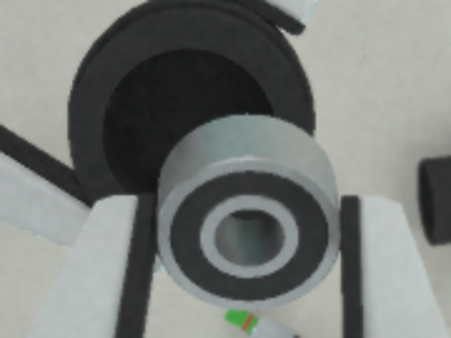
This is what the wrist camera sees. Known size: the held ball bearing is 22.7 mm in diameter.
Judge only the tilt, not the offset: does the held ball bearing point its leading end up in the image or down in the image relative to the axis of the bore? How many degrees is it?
up, 21 degrees

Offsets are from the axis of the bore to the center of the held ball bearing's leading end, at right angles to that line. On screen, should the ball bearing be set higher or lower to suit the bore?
higher

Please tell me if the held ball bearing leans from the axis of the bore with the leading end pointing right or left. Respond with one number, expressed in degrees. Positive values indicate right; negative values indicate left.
0

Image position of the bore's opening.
(189, 135)

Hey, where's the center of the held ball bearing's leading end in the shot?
(247, 192)

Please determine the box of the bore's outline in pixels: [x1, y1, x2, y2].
[102, 49, 275, 219]

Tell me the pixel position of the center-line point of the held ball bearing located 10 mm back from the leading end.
(249, 236)

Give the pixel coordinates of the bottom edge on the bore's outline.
(192, 220)

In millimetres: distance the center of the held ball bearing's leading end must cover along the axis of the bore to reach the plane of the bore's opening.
Hard to tell from nearly end-on: about 6 to 25 mm. A side view would help.

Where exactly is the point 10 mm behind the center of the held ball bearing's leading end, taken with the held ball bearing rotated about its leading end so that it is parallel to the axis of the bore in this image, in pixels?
(249, 209)

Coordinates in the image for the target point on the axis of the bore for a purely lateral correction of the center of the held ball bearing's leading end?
(187, 151)

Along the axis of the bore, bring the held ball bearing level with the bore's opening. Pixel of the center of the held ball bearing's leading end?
(246, 174)
